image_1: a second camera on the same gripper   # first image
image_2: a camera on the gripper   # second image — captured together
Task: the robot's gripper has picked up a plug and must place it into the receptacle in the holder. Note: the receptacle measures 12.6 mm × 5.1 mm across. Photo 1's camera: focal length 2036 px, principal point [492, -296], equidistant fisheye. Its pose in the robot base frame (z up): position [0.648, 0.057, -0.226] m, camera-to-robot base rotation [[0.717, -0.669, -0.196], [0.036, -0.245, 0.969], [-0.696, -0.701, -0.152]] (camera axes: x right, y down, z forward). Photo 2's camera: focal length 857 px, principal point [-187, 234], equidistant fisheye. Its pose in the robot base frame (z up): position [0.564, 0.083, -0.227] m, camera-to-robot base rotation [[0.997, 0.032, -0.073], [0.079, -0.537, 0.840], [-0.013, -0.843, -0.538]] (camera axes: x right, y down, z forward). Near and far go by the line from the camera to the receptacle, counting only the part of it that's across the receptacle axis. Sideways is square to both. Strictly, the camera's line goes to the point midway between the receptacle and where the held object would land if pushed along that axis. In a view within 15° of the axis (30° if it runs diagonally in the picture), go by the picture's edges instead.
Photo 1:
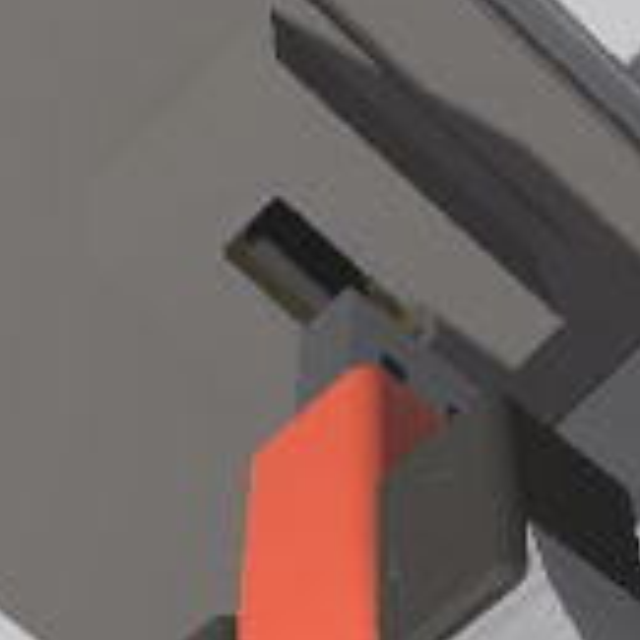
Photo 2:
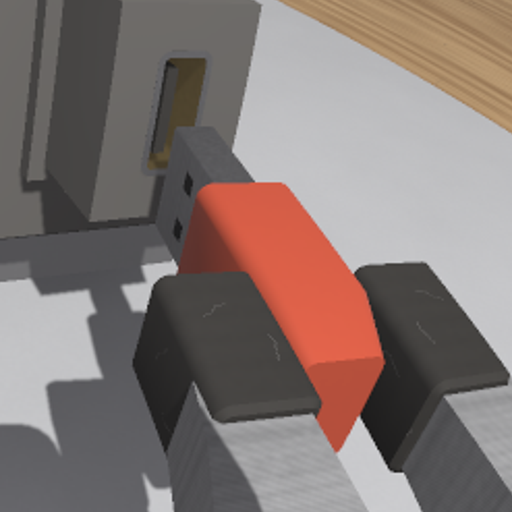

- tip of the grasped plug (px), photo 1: [398, 366]
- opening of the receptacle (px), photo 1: [324, 290]
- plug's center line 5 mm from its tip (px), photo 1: [399, 412]
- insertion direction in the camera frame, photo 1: [-0.13, -0.09, 0.99]
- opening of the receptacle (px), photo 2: [176, 114]
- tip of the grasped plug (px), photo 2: [183, 176]
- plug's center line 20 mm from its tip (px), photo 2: [259, 300]
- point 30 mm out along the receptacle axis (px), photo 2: [354, 280]
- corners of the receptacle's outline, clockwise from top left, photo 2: [165, 58], [207, 57], [185, 166], [146, 169]
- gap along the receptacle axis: 3.2 mm
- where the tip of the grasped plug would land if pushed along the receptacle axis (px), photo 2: [169, 162]
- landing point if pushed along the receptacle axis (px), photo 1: [393, 346]
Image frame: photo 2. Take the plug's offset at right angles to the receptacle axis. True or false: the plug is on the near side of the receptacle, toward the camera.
False
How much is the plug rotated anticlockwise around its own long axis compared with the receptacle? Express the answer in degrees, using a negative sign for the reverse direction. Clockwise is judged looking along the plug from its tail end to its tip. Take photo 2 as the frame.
+2
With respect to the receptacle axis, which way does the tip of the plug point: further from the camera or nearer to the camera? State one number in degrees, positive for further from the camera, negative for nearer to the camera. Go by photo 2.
+5
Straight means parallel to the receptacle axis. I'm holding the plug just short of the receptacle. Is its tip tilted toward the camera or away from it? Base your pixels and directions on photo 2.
Away from the camera.
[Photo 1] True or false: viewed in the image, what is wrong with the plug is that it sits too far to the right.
True
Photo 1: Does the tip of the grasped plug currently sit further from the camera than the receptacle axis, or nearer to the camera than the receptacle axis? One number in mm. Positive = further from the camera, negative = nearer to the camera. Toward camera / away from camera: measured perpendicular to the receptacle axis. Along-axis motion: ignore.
+4.4
